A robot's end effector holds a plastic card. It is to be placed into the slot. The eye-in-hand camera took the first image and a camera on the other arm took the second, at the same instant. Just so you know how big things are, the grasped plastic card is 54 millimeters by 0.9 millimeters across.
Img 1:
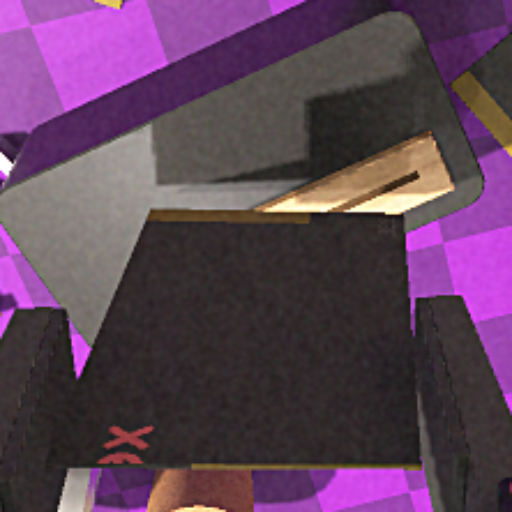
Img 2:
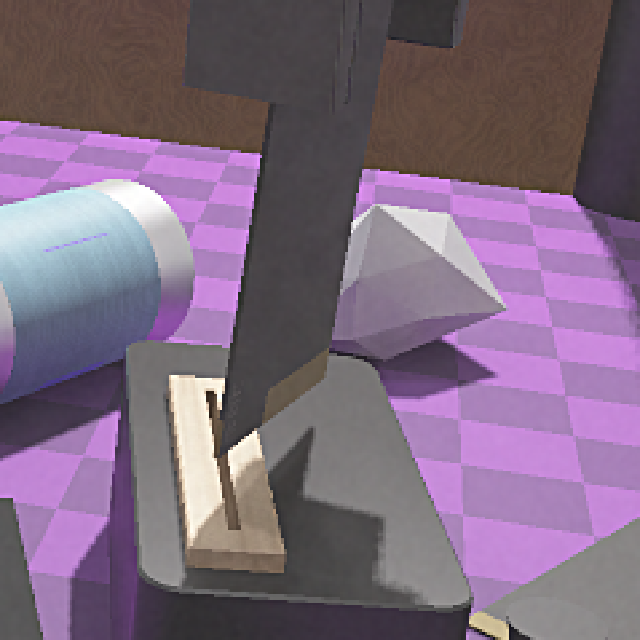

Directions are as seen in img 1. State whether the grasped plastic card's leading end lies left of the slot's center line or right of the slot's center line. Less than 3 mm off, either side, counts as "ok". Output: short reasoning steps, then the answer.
Leading end at (278, 212), slot at (306, 224)
Gap along the axis ≈ 6.1 mm
Pushed straight in, it lands at (277, 200)
Its miss has a component of 27.0 px left
Scale that way ≈ 4.54 px/mm
Offset = 27.0 / 4.54 = 5.9 mm
So: left

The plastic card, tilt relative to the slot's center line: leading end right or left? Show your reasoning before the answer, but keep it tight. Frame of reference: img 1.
Leading end at (278, 212)
50 mm back along its center line: (256, 335)
If it were straight, that would be at (281, 336)
The difference has a component of 24.4 px left
At about 5.82 px/mm, that's 24.4 / 5.82 = 4.2 mm
Its back end leans asin(4.2 / 50) = 5° that way, so its leading end points right
So: right

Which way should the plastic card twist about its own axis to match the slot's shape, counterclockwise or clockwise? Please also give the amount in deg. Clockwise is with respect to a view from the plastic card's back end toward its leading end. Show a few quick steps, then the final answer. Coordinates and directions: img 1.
Across its leading end, its midline runs from (157, 210) to (397, 214)
Matched to the slot, that would run from (172, 255) to (387, 167)
So it's rolled about 25° clockwise
So: counterclockwise, 25°

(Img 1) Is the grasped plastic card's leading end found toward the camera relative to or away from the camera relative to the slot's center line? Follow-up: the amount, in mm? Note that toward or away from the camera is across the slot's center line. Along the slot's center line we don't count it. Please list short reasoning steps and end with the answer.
Img 1: leading end at (278, 212), slot at (306, 224)
Img 2: leading end at (273, 415), slot at (221, 453)
Let g be the gap along the axis, d the offset away from img 1's camera, and s the offset to the right in img 1
s ≈ -5.9 mm
In img 1 it looks -3.0 mm out along the axis: 0.44 g + 0.9 d + 0.03 s = -3.0
In img 2 it looks 7.2 mm out along the axis: 0.92 g + 0.11 d - 0.39 s = 7.2
Solving: g = 6.1 mm, d = -6.1 mm
So: toward, 6.1 mm
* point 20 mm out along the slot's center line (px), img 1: (309, 266)
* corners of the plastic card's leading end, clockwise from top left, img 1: (157, 208), (397, 212), (397, 216), (157, 212)
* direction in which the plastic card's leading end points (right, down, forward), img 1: [-0.04, -0.47, 0.88]
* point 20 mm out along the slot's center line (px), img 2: (235, 338)
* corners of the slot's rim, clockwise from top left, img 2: (204, 389), (215, 390), (241, 529), (227, 528)
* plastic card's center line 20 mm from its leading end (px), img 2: (293, 297)
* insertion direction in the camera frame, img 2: [-0.09, 0.91, 0.41]
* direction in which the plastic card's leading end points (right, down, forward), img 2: [-0.13, 0.93, 0.34]
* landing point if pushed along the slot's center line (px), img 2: (268, 449)
